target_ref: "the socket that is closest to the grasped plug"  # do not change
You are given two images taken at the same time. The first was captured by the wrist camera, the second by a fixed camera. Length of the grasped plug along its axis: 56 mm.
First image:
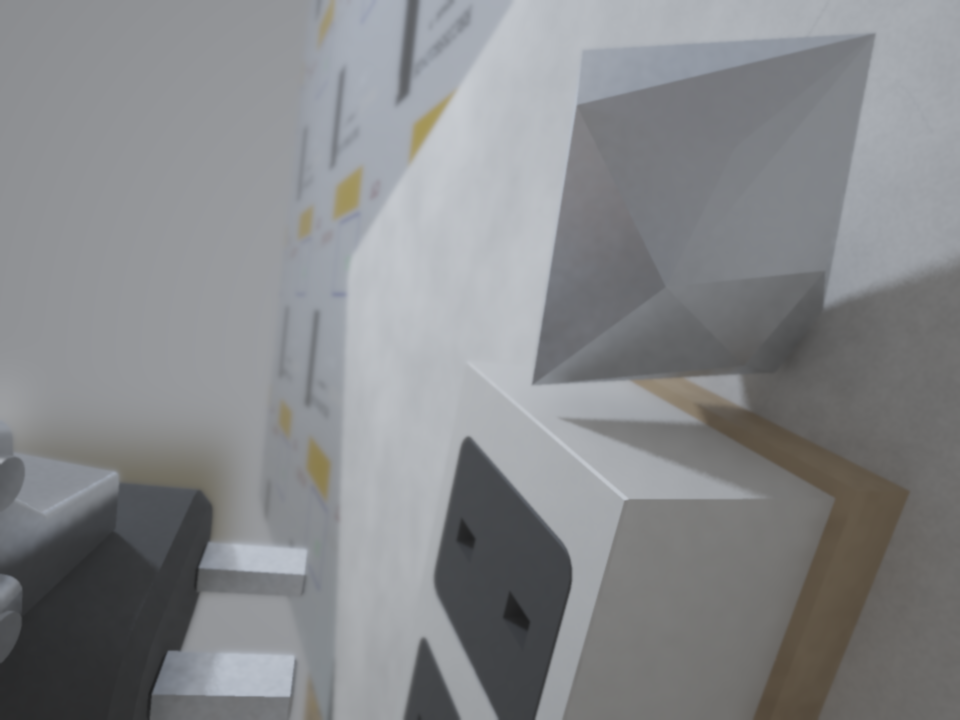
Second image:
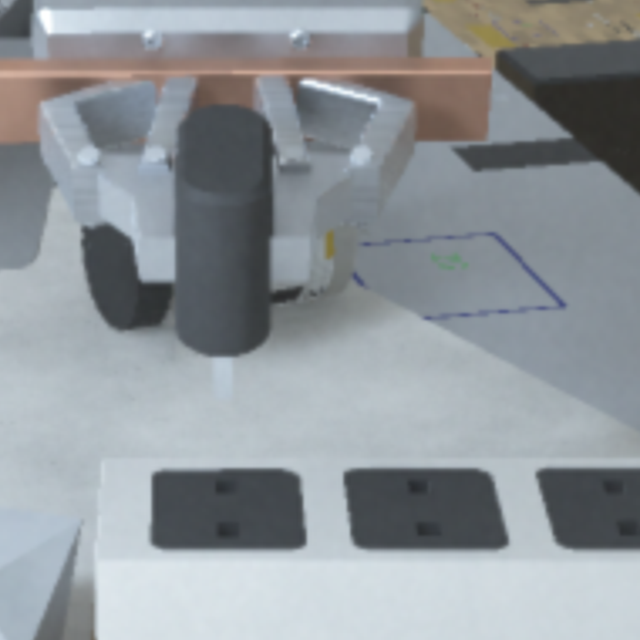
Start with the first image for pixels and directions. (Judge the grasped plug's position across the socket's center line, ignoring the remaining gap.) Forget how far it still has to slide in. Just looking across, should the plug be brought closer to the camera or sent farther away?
farther away
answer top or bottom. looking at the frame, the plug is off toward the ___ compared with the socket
bottom
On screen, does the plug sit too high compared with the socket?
No
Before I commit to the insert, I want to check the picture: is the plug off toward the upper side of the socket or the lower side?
It's off toward the lower side in the picture.
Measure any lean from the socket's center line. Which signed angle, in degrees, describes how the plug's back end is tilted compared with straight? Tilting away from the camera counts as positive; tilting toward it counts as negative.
+8°
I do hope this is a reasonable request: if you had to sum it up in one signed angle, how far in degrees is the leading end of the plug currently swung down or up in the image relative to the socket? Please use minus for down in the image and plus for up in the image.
-7°
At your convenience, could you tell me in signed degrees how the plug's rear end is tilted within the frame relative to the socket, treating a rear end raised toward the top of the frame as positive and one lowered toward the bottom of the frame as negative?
+7°
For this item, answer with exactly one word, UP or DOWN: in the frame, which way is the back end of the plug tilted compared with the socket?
UP
